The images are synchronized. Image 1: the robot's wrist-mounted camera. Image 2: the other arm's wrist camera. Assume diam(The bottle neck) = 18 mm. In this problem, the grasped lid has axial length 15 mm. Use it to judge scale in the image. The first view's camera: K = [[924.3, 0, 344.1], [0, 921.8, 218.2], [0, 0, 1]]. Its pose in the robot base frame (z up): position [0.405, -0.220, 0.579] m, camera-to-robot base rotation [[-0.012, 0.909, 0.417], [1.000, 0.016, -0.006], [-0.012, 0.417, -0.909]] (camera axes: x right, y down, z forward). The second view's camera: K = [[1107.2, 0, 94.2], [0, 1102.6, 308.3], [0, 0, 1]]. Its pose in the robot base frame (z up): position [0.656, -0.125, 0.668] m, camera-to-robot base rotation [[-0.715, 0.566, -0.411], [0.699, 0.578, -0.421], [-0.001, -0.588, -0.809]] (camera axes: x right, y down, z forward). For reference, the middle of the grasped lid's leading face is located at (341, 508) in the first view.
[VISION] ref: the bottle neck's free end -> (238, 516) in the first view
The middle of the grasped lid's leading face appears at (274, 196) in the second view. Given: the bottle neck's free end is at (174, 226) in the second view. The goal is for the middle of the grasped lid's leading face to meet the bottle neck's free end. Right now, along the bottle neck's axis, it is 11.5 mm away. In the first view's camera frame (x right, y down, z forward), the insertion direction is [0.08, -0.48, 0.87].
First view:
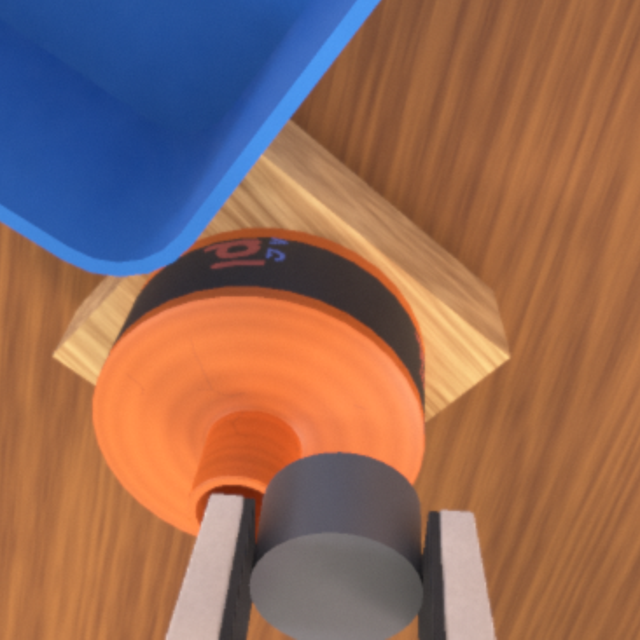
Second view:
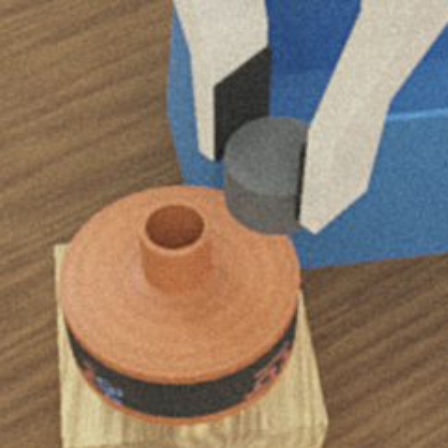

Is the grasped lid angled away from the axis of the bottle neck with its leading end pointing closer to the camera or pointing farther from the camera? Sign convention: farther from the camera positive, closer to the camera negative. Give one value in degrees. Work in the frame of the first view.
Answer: -1
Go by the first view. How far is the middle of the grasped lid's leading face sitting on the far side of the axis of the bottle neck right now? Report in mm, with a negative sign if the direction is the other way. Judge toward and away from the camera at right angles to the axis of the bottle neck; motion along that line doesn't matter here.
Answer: -18.1
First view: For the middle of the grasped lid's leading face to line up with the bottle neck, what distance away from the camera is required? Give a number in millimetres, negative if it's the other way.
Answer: 18.1
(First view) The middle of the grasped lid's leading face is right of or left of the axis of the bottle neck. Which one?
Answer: right
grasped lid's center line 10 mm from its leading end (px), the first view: (337, 563)
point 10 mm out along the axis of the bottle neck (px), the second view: (172, 200)
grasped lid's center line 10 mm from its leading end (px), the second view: (276, 168)
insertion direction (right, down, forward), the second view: [0.10, 0.58, 0.81]
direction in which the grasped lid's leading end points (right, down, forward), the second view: [0.10, 0.55, 0.83]
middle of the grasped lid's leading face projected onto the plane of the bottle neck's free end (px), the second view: (273, 227)
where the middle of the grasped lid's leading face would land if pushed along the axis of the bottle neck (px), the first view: (347, 454)
